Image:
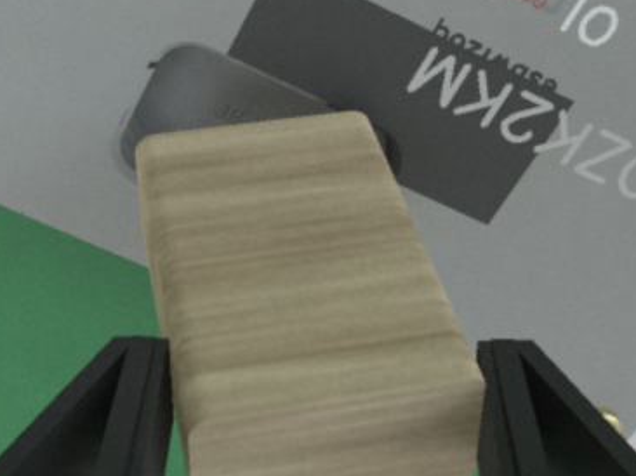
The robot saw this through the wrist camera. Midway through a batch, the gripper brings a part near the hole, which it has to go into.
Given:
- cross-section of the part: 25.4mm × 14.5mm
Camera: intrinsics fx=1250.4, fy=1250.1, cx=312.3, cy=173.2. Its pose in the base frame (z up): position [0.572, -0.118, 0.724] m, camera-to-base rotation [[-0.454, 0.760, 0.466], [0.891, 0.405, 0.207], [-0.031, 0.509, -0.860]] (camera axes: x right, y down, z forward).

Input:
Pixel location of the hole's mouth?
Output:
(256, 155)
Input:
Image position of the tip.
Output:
(254, 176)
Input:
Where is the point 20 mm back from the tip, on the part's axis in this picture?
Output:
(292, 300)
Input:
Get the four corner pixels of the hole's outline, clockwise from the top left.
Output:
(171, 36), (407, 147), (333, 263), (107, 164)
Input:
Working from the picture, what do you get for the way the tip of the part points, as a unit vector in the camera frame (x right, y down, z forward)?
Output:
[-0.22, -0.60, 0.77]
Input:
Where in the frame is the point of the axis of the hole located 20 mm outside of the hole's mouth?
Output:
(242, 255)
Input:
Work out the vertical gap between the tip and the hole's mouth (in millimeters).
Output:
5
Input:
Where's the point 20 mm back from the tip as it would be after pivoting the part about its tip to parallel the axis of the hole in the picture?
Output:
(240, 283)
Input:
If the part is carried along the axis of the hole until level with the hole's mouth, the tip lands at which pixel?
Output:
(258, 152)
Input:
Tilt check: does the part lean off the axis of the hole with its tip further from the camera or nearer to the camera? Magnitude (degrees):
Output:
5° nearer
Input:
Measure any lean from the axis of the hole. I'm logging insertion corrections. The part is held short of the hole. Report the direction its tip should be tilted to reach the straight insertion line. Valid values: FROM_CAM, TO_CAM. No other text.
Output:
FROM_CAM
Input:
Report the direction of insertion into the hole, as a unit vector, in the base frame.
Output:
[0.00, 0.00, -1.00]
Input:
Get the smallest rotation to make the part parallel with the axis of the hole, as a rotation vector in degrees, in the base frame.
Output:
[16, 0, 0]
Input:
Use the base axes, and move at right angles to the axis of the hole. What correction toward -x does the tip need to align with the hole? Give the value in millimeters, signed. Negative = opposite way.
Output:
0
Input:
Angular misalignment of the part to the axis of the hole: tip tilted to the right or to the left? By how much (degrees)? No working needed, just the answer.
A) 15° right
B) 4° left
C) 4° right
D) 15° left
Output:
D
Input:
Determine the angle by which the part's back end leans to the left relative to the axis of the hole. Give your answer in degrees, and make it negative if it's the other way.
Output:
-15
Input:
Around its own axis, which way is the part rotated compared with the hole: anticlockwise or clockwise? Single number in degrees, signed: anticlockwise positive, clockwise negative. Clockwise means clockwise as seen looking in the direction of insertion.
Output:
+27
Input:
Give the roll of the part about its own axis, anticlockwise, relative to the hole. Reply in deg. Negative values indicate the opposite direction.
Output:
+27
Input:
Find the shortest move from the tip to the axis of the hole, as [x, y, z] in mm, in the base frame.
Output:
[0.5, 0.0, 0.0]
